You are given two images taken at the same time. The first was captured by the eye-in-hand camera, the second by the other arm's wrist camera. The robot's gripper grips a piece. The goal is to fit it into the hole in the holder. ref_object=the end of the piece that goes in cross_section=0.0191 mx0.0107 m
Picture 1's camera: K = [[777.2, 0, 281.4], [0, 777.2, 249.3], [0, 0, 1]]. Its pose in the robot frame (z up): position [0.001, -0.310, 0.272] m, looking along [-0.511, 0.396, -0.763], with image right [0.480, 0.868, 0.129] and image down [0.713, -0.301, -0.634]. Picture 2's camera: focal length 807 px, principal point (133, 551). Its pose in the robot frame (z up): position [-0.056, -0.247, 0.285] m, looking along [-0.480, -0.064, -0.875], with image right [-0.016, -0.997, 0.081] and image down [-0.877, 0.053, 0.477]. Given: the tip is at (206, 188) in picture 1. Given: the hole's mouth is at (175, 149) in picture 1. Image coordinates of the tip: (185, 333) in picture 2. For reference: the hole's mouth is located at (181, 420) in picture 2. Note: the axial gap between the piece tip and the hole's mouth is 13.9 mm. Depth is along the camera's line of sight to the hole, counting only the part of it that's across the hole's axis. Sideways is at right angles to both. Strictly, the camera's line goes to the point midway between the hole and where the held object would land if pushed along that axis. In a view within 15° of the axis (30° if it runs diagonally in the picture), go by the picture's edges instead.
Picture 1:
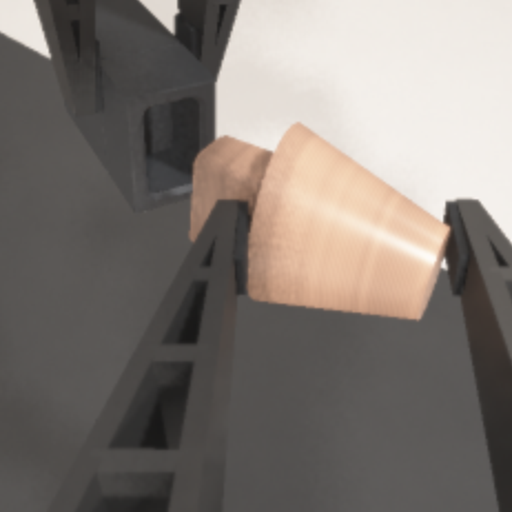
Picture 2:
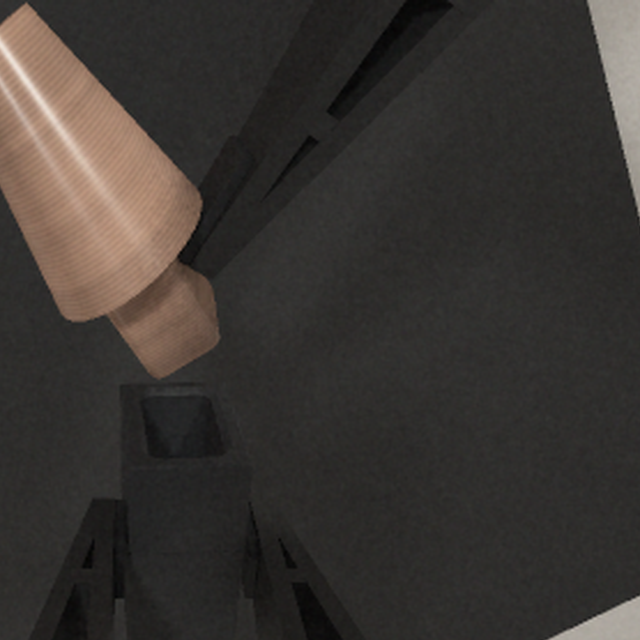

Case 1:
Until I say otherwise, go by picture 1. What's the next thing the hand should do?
Tilt the piece's rear end 28° to the left and 20° toward the viewer, pivoting on its tip. Turn it 5° anticlockwise, as seen from its rear end. Then guide it straight in.

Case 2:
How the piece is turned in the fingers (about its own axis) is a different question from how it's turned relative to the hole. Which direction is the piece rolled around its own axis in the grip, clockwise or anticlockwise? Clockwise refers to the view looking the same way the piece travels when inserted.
clockwise

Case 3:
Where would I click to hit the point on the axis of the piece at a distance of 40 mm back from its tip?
(417, 268)

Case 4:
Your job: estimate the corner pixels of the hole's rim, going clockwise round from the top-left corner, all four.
(144, 110), (201, 98), (202, 183), (149, 198)

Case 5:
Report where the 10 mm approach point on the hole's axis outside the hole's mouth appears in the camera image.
(197, 177)

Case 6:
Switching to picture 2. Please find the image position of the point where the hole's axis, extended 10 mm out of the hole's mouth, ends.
(183, 359)

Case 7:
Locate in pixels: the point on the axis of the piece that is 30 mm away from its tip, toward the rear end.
(55, 141)

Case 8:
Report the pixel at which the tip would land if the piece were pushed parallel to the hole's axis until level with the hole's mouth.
(181, 420)

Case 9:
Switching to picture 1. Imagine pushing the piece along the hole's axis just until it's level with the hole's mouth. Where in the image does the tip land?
(174, 149)

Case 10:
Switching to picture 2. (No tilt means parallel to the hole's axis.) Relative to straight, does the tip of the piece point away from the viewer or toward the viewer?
away
